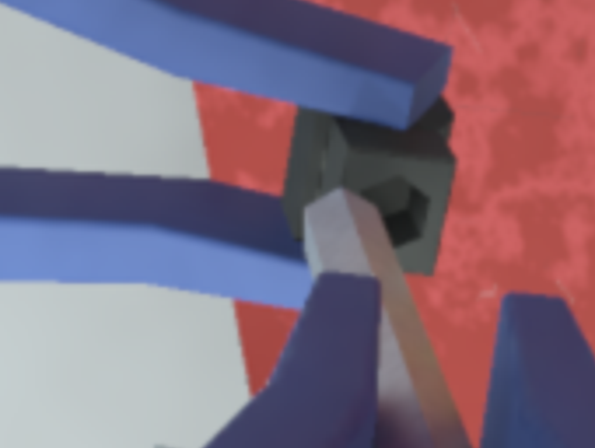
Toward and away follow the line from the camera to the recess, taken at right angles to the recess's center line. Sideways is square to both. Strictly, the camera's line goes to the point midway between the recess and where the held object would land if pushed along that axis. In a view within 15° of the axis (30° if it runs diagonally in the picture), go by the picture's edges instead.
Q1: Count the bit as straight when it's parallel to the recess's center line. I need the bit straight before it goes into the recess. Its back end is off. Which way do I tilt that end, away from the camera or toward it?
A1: Away from the camera.
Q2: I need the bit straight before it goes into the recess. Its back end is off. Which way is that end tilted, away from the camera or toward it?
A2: Toward the camera.
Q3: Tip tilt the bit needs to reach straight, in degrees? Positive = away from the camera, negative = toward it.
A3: -2.2°
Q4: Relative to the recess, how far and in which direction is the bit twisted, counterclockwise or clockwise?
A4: It's twisted 8.5° counterclockwise.
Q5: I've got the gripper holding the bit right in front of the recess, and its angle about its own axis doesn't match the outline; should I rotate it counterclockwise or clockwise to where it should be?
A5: Rotate it 8.5° clockwise.
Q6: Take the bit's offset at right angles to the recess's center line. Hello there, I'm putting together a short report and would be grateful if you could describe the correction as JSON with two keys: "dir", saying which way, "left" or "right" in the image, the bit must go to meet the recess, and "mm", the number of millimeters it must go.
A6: {"dir": "right", "mm": 5}
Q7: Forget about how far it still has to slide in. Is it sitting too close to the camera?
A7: Yes
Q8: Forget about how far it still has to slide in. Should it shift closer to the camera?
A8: No
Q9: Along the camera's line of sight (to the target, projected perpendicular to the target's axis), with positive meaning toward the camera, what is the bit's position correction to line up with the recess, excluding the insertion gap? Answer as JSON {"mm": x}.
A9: {"mm": -5}
